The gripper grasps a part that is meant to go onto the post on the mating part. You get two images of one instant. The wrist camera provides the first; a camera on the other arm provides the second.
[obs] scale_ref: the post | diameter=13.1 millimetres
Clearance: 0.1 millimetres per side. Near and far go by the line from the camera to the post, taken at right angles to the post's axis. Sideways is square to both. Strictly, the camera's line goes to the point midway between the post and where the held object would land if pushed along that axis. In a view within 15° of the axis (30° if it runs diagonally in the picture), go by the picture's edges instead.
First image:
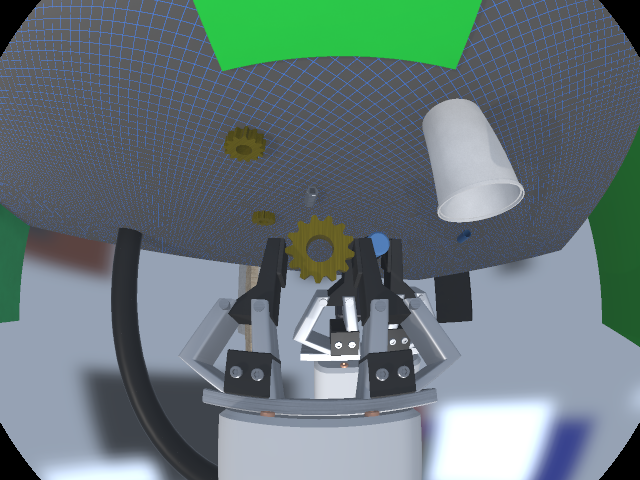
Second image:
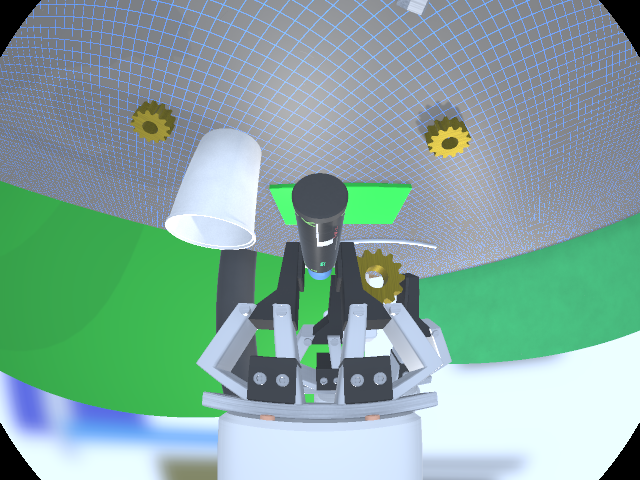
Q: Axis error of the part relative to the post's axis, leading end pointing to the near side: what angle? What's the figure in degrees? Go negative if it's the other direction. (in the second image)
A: 0.2
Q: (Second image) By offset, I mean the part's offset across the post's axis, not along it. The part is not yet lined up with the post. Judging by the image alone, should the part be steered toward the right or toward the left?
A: Toward the left
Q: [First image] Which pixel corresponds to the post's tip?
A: (378, 242)
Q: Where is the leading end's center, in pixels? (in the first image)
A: (319, 251)
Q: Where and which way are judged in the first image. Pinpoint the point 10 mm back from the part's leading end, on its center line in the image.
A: (319, 248)
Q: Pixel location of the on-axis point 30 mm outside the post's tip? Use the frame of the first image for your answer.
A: (396, 230)
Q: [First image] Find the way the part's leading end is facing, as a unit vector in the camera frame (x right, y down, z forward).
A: [0.00, 0.19, 0.98]
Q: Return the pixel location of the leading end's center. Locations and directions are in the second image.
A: (376, 276)
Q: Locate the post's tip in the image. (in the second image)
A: (319, 269)
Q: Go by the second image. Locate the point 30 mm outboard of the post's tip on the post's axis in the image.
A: (319, 282)
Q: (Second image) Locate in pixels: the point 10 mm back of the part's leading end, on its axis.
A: (373, 281)
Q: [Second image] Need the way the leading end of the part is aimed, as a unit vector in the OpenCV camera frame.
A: [0.00, -0.42, -0.91]
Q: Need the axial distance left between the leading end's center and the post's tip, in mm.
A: 0 mm
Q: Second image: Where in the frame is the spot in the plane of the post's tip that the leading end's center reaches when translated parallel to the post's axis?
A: (377, 276)
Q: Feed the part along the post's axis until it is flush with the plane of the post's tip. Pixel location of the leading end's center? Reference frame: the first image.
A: (319, 251)
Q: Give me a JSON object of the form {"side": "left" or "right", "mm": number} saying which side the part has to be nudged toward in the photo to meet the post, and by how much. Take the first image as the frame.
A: {"side": "right", "mm": 32}
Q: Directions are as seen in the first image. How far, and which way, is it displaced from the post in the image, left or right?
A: 32 mm left
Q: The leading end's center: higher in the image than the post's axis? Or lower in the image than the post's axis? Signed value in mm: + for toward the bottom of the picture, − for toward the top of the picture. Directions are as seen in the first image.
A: 5
